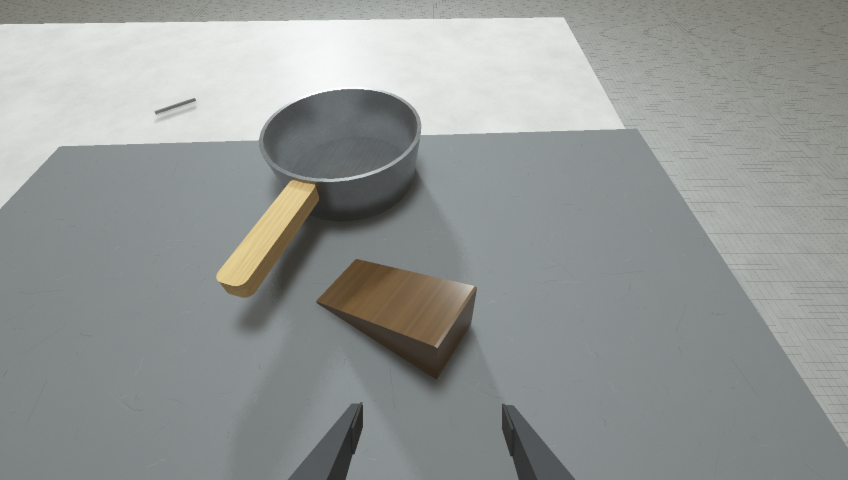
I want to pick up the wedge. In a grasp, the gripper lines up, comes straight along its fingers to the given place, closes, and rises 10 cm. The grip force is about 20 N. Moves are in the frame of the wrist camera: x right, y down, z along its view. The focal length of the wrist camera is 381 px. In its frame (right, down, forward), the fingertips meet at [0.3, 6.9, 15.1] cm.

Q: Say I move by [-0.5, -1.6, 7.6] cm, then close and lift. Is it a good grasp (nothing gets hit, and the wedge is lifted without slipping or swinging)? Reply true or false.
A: false

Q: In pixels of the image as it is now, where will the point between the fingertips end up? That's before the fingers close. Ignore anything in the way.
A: [421, 329]
